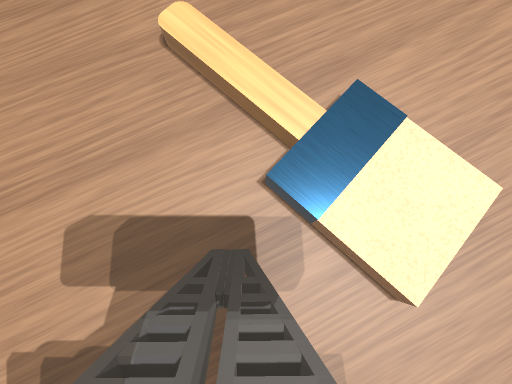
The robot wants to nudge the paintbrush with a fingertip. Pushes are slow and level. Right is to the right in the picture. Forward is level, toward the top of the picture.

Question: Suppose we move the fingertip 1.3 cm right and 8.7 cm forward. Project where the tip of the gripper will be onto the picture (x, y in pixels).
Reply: (262, 60)

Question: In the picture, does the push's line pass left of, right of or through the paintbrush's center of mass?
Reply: Left of it

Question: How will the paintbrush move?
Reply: It slides, and turns clockwise by about 15° (seen from above).
